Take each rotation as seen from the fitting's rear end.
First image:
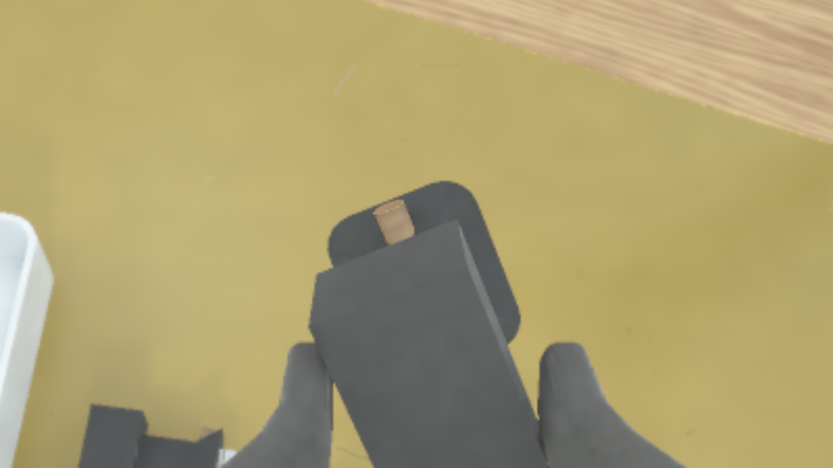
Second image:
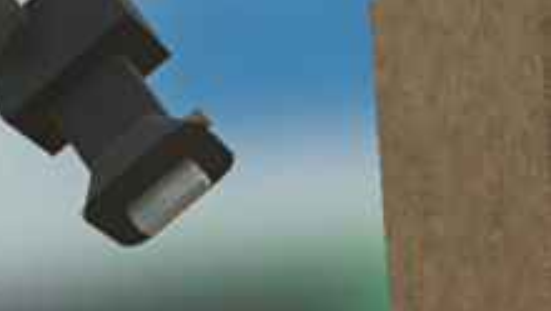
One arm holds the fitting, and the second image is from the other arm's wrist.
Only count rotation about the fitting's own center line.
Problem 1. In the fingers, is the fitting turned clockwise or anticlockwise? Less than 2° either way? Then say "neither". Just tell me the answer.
Anticlockwise
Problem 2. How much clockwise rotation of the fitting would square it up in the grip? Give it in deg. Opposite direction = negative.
22
